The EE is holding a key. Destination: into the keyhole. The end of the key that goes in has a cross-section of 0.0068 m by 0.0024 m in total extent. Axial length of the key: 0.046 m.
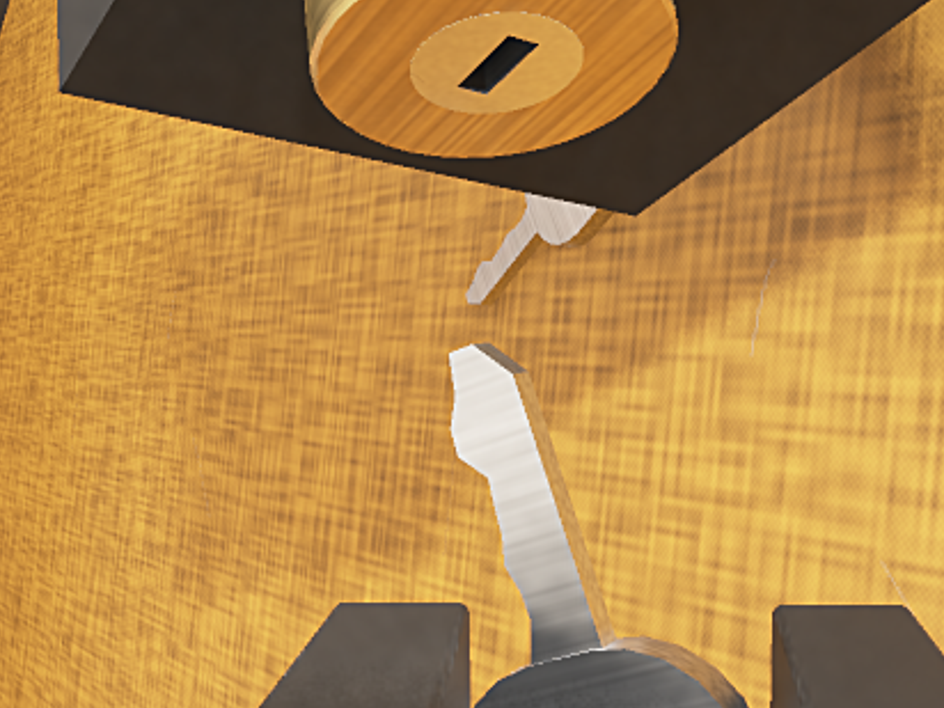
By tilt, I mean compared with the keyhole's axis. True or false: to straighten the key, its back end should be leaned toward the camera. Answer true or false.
true

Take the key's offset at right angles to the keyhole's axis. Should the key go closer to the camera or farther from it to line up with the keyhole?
Closer

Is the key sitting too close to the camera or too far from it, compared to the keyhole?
Too far

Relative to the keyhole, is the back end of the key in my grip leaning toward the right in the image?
Yes

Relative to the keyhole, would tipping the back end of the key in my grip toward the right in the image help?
No

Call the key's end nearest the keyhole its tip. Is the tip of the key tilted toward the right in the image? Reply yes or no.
no

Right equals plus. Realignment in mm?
4.7 mm
